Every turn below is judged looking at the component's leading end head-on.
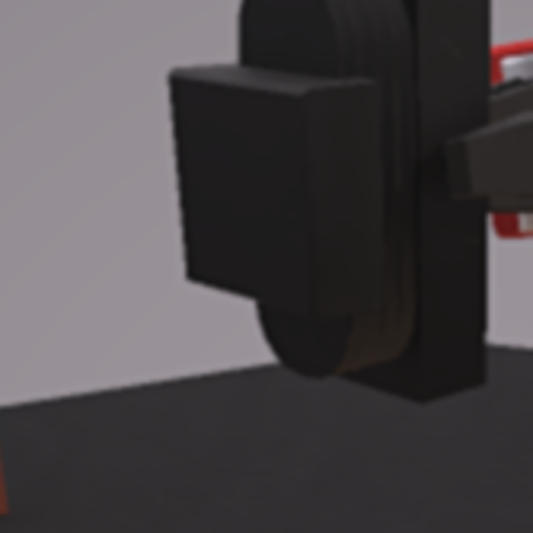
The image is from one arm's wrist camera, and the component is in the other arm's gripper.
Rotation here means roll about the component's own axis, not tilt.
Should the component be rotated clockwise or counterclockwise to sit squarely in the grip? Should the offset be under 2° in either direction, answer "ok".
Counterclockwise
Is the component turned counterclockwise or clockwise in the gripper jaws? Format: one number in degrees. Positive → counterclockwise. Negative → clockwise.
-11
